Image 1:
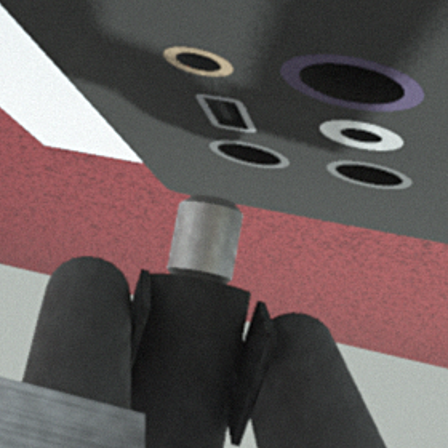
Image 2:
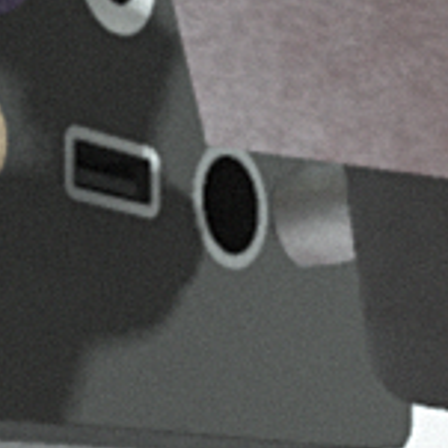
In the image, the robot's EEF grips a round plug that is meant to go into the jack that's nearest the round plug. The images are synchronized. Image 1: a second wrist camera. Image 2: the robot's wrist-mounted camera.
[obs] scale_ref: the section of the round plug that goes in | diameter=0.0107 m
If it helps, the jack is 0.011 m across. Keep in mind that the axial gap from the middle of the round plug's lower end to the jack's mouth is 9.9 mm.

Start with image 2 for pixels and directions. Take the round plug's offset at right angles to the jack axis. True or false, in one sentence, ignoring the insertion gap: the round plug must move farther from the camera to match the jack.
True, it must move farther from the camera.
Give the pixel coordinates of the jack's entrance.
[230, 204]
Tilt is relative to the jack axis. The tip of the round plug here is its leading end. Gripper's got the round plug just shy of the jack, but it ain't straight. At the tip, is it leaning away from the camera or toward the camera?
Toward
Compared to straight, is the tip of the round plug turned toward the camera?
Yes
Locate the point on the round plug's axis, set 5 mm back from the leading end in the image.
[329, 210]
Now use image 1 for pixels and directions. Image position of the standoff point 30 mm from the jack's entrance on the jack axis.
[206, 326]
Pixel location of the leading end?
[212, 200]
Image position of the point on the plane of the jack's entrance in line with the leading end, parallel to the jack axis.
[227, 143]
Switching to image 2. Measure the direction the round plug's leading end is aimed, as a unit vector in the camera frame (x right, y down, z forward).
[-0.91, 0.15, 0.40]
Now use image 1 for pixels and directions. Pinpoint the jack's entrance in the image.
[249, 154]
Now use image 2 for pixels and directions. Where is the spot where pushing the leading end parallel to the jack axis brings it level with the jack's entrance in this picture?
[207, 226]
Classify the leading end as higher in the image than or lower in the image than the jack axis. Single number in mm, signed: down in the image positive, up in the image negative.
2.0
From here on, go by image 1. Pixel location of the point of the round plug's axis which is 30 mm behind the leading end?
[179, 381]
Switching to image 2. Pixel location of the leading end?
[287, 217]
